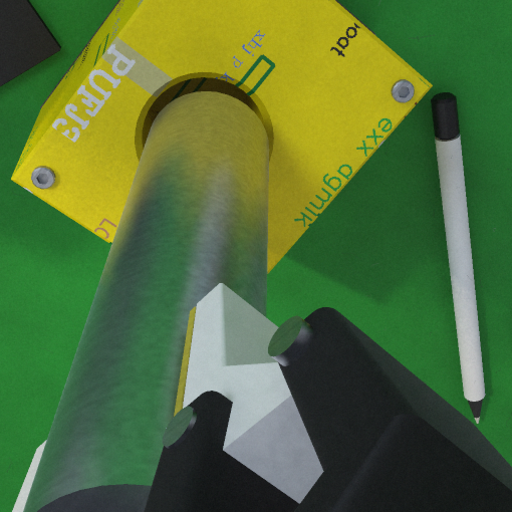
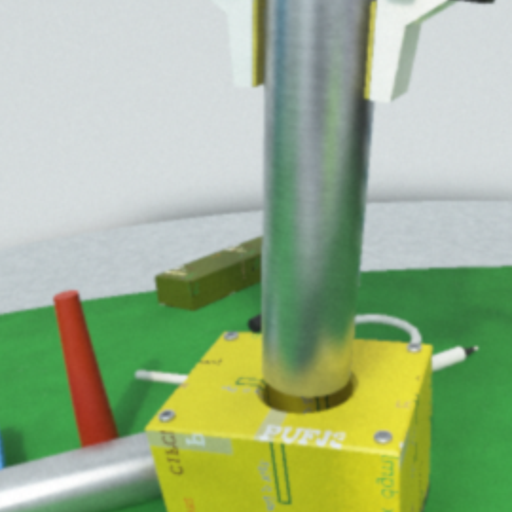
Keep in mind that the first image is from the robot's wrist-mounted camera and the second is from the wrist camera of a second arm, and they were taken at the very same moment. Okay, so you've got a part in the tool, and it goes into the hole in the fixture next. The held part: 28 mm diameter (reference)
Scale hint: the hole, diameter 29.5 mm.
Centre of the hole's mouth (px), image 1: [204, 140]
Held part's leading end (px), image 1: [208, 149]
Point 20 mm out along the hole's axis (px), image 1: [209, 169]
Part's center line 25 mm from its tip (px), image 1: [200, 198]
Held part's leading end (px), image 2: [306, 370]
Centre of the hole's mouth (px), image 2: [307, 385]
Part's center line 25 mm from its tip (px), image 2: [309, 301]
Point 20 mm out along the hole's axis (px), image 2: [301, 329]
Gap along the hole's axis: 5.2 mm
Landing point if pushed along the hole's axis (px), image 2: [307, 384]
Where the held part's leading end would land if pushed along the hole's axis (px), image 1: [207, 142]
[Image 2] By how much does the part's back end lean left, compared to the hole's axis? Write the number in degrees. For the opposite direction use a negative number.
-7
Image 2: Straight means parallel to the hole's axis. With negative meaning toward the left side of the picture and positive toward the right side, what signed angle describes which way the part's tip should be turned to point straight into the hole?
+7°
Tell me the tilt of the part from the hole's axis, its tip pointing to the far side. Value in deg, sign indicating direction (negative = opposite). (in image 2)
5
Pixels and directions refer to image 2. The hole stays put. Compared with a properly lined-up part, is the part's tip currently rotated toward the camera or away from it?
The tip is rotated 5° away from the camera.
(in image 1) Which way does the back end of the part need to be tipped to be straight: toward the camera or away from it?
The back end needs to be tipped toward the camera.
